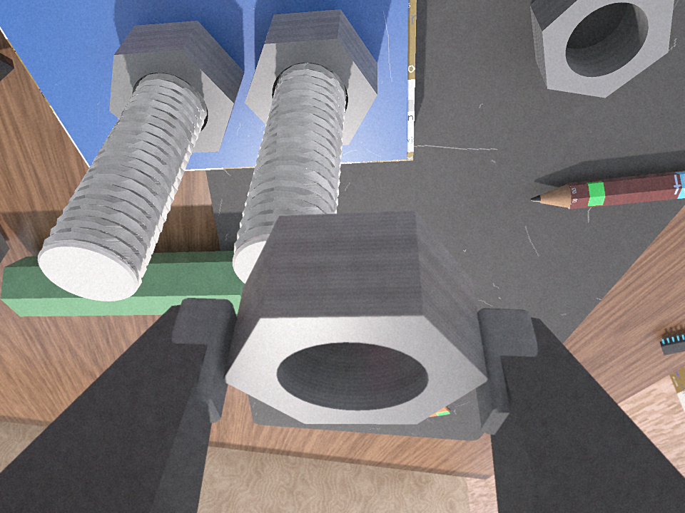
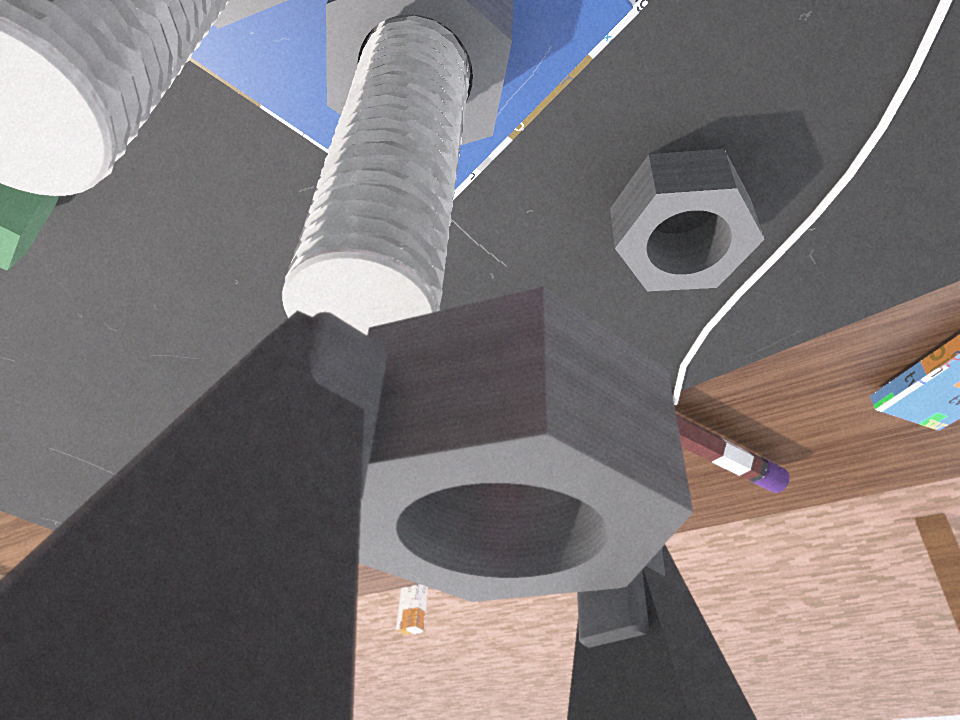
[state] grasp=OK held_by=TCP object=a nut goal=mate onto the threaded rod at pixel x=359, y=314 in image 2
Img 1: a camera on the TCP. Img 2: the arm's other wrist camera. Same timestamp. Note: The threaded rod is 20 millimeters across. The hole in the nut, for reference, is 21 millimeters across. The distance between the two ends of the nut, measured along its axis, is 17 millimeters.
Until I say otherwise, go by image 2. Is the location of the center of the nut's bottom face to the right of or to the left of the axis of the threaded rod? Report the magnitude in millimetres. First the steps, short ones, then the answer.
Leading end at (504, 399), threaded rod at (359, 314)
Gap along the axis ≈ 10.5 mm
Pushed straight on, it lands at (507, 332)
Its miss has a component of 148.3 px right
Scale that way ≈ 8.04 px/mm
Offset = 148.3 / 8.04 = 18.4 mm
Answer: 18.4 mm right
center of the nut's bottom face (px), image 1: (355, 282)
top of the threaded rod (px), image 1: (281, 271)
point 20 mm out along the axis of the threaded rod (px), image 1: (266, 365)
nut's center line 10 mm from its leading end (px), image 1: (353, 336)
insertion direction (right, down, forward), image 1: [0.05, -0.77, 0.63]
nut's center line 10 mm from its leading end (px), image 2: (503, 474)
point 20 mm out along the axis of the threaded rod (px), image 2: (328, 451)
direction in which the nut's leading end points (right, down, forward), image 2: [0.04, -0.77, 0.64]
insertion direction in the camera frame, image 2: [0.05, -0.77, 0.64]
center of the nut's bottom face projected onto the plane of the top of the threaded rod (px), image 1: (357, 234)
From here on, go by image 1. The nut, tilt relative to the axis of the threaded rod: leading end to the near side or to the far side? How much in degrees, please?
0 deg
